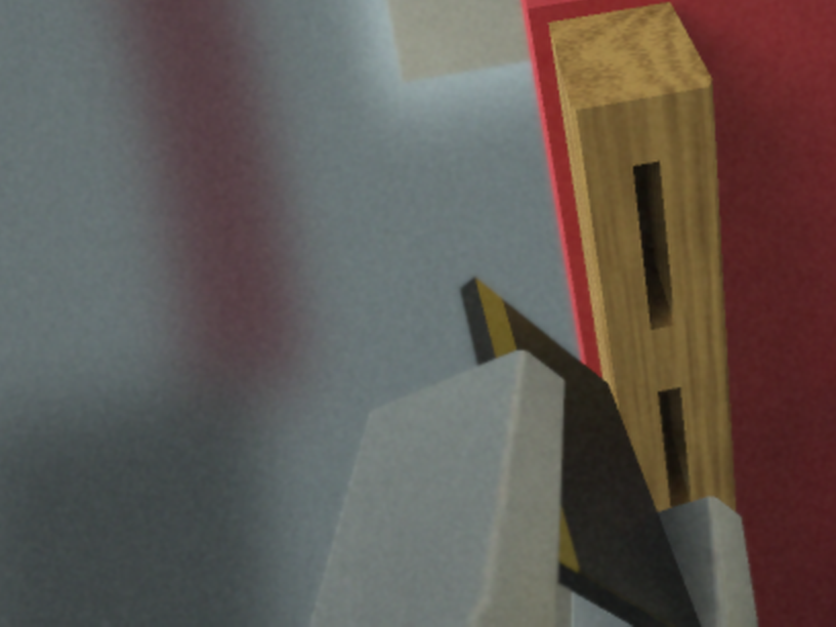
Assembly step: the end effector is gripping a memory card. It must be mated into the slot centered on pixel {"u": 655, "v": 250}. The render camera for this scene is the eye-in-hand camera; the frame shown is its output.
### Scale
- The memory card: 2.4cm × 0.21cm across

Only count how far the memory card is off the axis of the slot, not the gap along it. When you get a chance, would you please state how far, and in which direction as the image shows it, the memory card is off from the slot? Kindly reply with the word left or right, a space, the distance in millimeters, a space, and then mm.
left 15.1 mm

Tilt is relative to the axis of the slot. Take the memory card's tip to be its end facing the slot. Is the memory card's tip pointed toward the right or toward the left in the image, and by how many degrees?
Toward the left, 7°

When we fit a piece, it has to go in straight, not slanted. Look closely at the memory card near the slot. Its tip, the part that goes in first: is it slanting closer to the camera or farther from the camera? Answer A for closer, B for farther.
A

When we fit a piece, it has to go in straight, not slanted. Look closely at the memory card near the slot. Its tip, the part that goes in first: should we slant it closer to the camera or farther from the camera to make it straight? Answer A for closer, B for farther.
B

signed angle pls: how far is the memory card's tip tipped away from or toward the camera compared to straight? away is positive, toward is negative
-2°

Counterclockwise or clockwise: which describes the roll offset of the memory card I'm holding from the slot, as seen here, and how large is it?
Counterclockwise, 30°.
